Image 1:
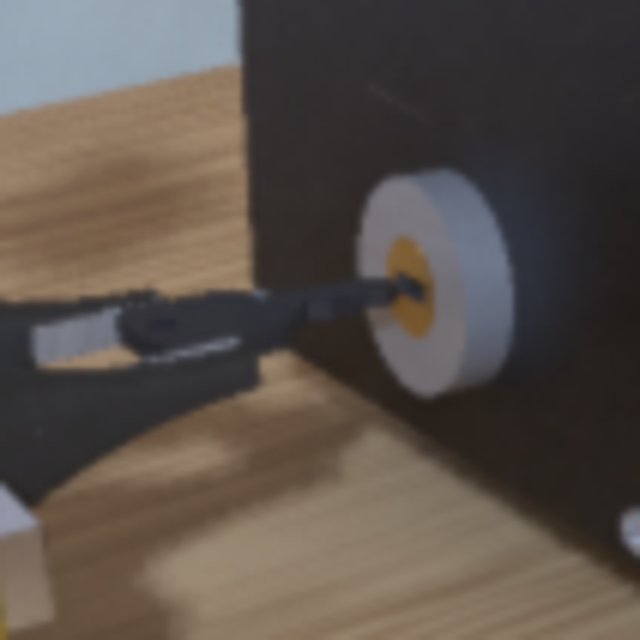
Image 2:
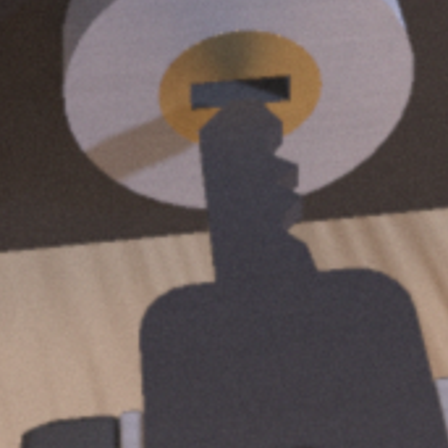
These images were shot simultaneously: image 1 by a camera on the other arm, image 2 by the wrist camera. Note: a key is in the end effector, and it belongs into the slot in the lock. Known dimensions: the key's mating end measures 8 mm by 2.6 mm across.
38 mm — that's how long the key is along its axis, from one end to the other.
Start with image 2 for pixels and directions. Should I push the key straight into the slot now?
Yes. It's lined up and straight, so push it straight in.
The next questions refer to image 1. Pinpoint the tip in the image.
[395, 289]
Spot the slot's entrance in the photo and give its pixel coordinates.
[410, 287]
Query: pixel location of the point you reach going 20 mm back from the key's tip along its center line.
[260, 317]
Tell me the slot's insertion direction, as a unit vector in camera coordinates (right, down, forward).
[0.94, -0.20, 0.27]
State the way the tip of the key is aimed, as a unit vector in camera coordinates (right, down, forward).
[0.94, -0.21, 0.27]
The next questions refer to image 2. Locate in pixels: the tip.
[243, 110]
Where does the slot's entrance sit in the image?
[240, 92]
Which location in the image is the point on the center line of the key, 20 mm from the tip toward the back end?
[273, 307]
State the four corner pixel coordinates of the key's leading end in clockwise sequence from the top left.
[228, 100], [257, 98], [257, 120], [229, 122]
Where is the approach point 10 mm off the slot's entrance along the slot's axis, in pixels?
[253, 180]
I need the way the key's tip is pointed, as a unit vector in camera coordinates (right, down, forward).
[-0.10, -0.66, 0.74]
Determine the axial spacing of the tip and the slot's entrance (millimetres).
2
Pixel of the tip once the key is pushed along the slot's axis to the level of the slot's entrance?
[240, 91]
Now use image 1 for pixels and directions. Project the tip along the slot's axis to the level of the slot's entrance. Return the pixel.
[410, 286]
